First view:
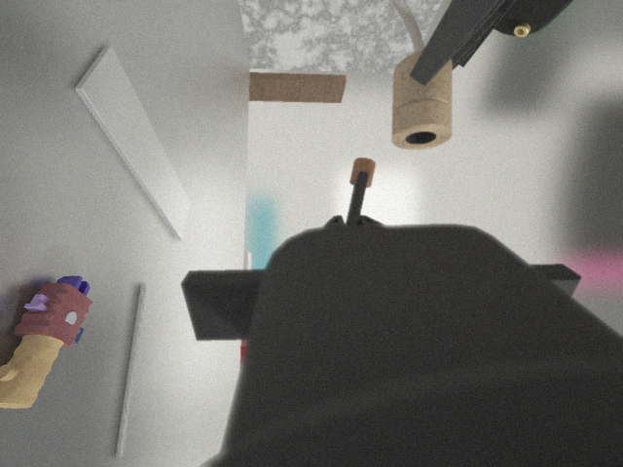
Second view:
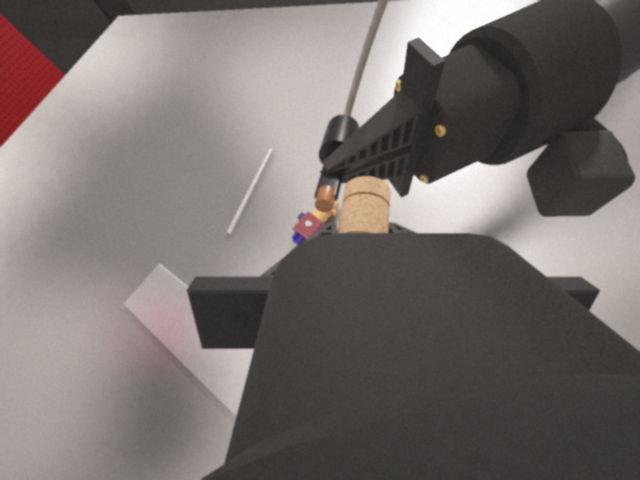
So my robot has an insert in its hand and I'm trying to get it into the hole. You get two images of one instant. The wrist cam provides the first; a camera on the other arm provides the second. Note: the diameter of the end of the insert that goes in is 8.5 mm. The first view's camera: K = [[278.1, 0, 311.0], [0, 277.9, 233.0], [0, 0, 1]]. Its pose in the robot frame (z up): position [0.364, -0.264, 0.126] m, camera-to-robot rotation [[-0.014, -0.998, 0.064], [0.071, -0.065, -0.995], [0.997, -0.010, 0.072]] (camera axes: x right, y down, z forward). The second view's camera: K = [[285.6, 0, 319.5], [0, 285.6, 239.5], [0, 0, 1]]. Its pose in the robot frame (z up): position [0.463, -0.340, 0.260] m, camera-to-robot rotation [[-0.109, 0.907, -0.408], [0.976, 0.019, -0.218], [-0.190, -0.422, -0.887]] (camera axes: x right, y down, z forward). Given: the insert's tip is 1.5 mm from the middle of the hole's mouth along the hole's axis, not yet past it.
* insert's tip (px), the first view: (365, 162)
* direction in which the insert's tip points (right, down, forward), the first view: [0.23, -0.97, 0.12]
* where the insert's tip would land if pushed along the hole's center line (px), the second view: (323, 209)
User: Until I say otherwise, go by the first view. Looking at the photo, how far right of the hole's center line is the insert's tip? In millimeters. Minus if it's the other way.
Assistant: -18.3
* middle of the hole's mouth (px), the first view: (420, 138)
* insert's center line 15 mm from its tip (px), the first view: (356, 199)
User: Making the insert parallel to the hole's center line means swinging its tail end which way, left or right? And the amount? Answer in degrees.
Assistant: 9° right
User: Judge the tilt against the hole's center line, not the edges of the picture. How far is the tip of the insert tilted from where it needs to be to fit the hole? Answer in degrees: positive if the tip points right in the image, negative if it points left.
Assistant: +9°
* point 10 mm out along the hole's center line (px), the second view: (369, 172)
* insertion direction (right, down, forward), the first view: [0.06, -0.99, 0.11]
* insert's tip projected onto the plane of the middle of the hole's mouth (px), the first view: (365, 158)
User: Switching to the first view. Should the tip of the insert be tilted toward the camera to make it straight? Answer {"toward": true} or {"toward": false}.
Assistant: {"toward": true}
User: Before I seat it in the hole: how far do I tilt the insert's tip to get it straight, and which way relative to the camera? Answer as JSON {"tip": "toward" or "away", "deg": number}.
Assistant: {"tip": "toward", "deg": 3}
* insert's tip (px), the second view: (323, 206)
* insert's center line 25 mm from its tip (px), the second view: (332, 170)
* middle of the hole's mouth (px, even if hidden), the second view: (367, 191)
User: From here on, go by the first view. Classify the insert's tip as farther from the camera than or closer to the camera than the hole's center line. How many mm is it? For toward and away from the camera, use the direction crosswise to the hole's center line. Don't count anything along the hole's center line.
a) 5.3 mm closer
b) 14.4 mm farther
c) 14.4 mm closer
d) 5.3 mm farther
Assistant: b
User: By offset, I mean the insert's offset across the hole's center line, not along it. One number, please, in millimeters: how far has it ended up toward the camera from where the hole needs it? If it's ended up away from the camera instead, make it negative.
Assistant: -14.4 mm
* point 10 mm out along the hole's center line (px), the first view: (420, 168)
